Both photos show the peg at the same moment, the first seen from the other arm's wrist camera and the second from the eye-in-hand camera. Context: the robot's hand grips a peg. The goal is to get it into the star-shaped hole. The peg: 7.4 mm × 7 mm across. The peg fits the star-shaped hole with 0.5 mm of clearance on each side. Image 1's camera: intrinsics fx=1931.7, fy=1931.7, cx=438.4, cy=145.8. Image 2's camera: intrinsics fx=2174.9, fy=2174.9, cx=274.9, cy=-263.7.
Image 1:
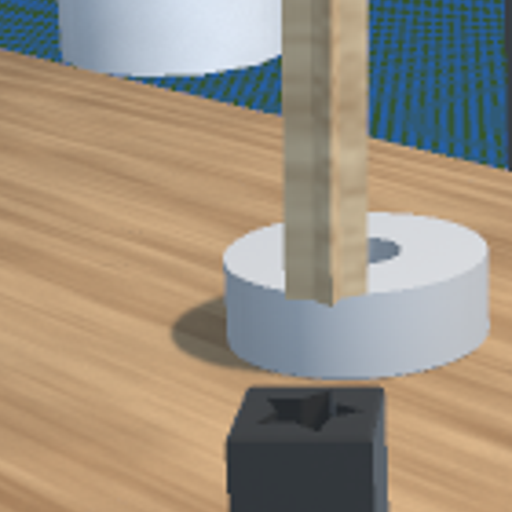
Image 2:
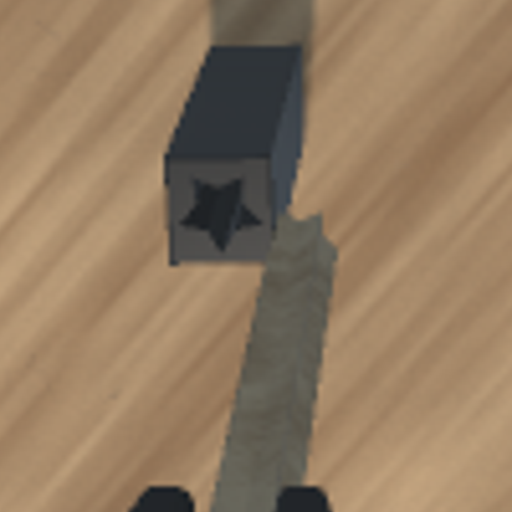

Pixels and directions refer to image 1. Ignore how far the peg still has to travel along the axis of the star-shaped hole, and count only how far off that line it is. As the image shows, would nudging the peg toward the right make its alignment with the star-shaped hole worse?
Yes

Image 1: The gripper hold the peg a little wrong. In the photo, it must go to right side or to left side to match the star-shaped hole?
Left side

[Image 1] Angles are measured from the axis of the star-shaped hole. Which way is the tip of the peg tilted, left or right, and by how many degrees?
Left, 2 degrees

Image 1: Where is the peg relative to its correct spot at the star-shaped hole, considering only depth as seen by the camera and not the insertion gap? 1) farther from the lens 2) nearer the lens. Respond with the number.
1
